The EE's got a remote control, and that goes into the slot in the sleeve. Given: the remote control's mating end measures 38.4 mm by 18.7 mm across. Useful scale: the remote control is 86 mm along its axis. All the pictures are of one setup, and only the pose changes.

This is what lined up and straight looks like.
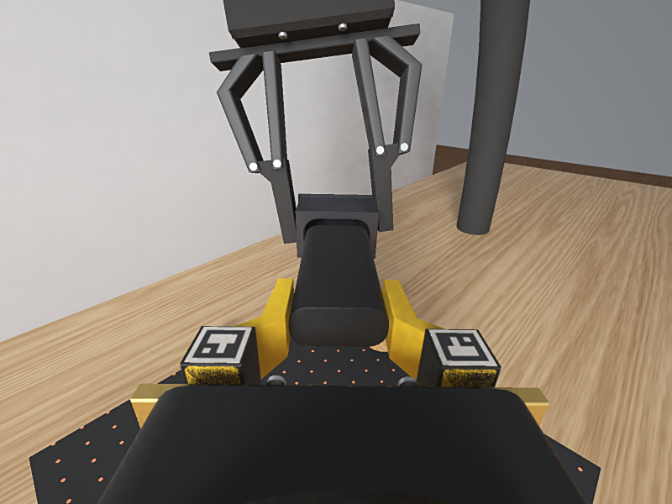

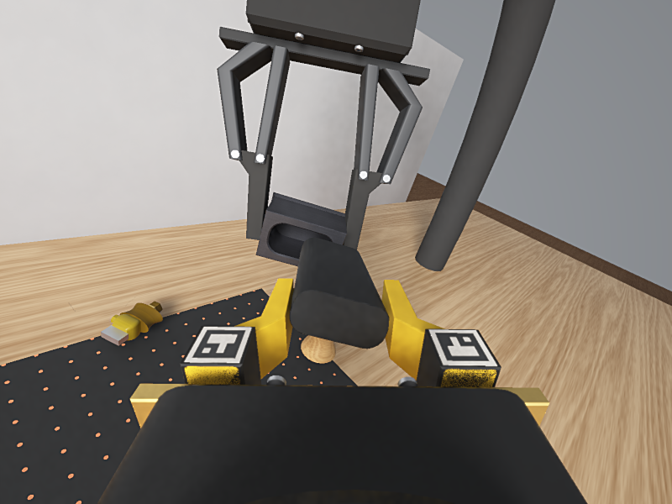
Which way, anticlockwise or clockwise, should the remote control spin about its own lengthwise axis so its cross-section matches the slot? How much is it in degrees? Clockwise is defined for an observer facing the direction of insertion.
0°
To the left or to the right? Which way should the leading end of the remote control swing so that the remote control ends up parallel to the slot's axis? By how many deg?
right, 2°
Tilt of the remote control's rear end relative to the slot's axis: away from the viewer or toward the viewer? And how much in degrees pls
toward, 10°
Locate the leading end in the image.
[330, 256]

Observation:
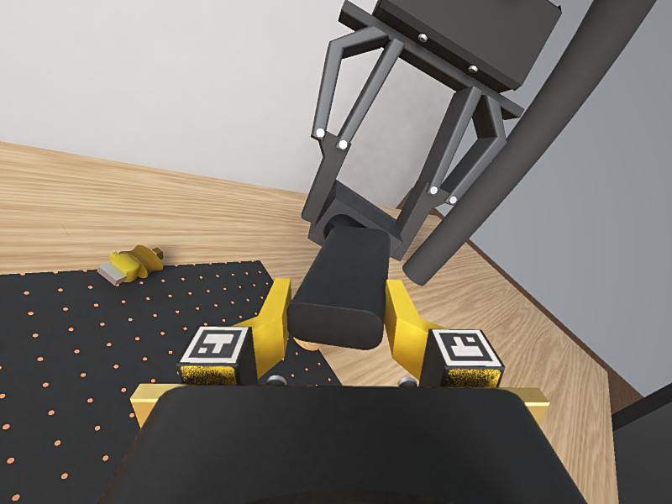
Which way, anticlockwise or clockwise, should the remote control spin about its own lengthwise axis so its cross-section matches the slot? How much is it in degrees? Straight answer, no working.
clockwise, 33°
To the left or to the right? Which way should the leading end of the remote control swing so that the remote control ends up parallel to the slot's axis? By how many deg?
left, 9°
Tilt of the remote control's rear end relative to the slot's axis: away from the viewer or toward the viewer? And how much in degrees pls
toward, 4°
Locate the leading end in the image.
[359, 241]
